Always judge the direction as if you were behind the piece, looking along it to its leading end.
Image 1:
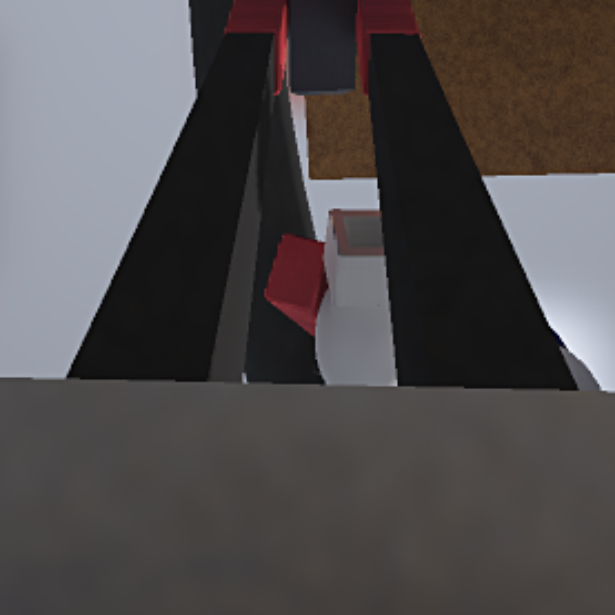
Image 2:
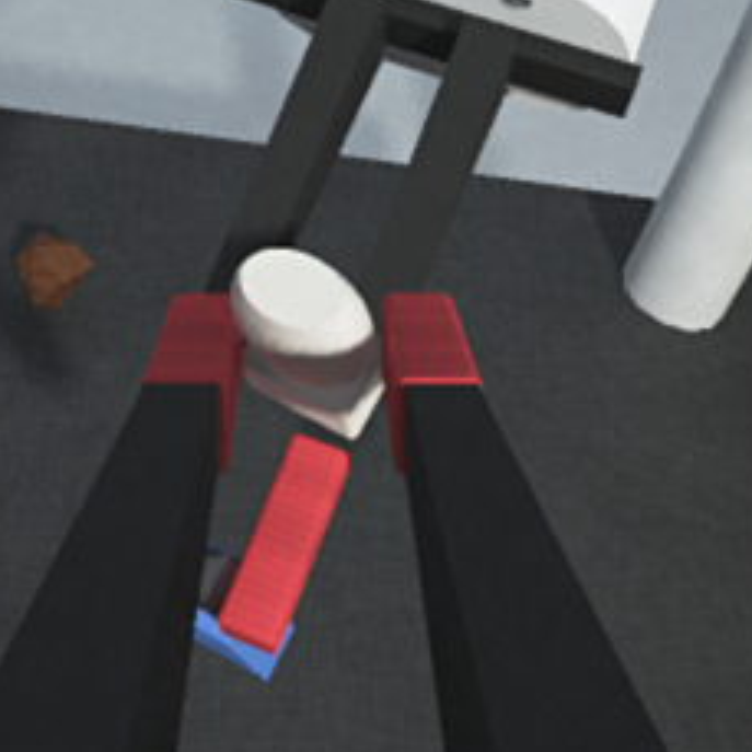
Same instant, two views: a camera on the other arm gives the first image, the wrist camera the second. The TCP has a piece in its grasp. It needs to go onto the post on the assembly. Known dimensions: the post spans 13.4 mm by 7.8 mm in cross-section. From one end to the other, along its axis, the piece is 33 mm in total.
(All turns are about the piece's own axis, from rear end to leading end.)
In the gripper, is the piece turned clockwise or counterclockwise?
Clockwise

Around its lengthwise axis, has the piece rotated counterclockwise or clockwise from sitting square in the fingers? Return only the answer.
Clockwise
